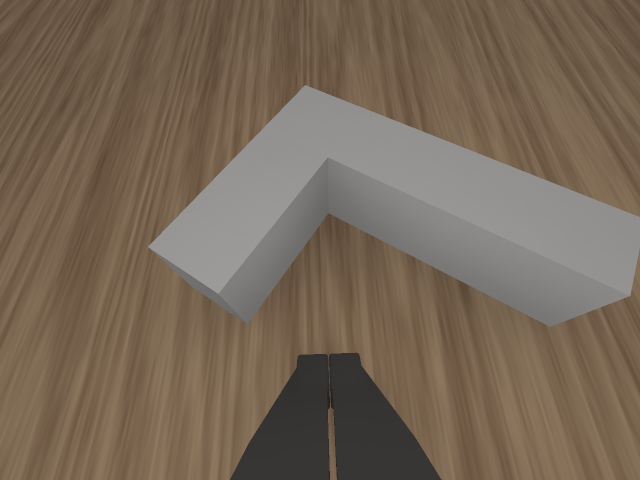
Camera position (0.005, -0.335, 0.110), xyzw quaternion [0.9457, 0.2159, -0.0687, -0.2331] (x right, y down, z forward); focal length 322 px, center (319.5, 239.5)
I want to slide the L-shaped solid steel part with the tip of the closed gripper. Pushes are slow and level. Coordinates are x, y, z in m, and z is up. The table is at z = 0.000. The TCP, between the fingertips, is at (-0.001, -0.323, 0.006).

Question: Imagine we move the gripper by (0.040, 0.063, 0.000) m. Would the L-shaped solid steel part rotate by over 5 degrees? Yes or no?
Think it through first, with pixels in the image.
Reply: The push goes from (328, 362) to (507, 246).
In the image, it goes mostly right.
The center of mass is at (369, 208). Projected to the push's height, it's at (366, 223).
The push's line passes below the center of mass.
Pushing right, below the center of mass, turns it counterclockwise.
Answer: Yes

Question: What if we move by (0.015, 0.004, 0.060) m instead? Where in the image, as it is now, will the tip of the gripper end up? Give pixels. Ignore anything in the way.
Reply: (442, 323)
